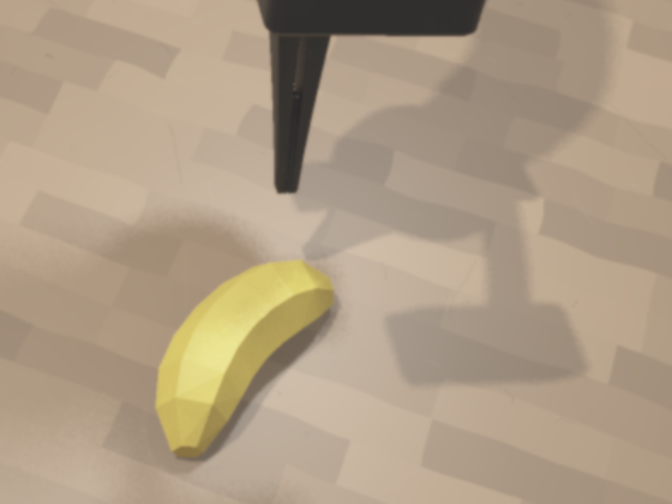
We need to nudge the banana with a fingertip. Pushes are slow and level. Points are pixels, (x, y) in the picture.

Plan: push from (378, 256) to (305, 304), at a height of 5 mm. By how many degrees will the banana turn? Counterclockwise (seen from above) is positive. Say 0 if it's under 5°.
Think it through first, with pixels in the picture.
In the picture, it goes mostly left.
The center of mass is at (237, 338). Projected to the push's height, it's at (235, 349).
The push's line passes through the center of mass.
Pushing left, through the center of mass, slides it with almost no turn.
Answer: 0
